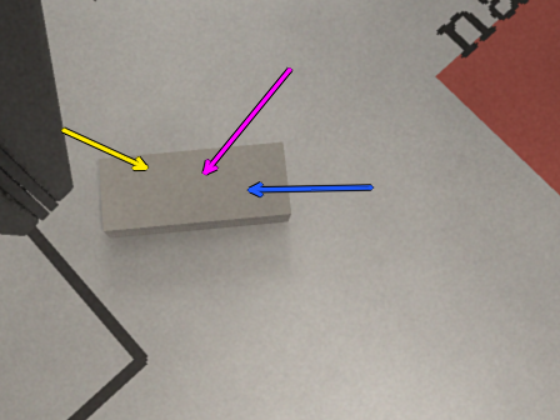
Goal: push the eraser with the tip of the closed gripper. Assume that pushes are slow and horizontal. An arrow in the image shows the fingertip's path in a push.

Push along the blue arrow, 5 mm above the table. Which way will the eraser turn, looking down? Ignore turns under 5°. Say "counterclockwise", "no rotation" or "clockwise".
no rotation
